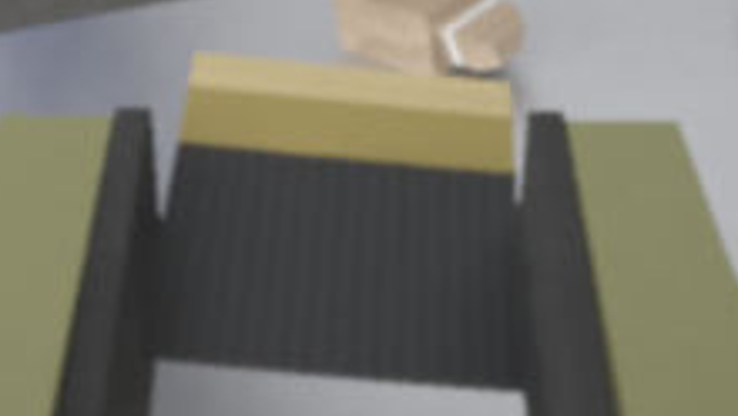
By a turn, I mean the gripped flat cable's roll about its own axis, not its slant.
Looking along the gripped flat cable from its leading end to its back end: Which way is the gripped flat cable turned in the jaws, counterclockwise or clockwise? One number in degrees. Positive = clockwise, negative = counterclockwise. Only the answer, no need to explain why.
-4.6
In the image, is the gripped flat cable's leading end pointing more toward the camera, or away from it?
away
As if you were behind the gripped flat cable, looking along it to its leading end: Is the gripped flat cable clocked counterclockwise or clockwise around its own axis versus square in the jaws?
clockwise
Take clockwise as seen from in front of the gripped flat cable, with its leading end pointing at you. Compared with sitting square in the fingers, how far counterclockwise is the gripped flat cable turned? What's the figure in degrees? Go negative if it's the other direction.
4.6
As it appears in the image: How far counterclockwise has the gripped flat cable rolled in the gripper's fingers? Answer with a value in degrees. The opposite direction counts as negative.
-4.6
